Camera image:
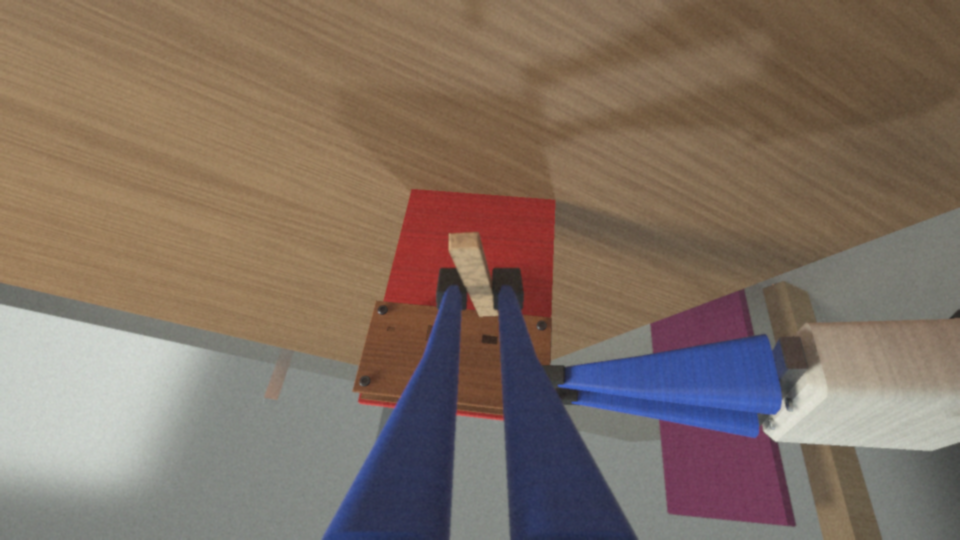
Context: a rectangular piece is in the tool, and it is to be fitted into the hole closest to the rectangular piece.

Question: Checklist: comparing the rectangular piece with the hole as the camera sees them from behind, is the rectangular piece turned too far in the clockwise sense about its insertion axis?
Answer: No
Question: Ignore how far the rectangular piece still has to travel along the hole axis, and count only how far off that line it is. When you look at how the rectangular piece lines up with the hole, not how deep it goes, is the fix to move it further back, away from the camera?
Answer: Yes
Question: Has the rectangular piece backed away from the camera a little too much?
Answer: No
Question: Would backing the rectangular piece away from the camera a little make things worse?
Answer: No
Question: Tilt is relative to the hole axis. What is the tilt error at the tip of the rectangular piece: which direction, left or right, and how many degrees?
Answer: Right, 5°
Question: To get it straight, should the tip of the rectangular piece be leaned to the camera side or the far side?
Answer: Lean it 9° to the camera side.
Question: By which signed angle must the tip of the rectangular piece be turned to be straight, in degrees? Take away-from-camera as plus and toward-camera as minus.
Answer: -9°
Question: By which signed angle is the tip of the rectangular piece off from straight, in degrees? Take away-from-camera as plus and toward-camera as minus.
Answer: +9°
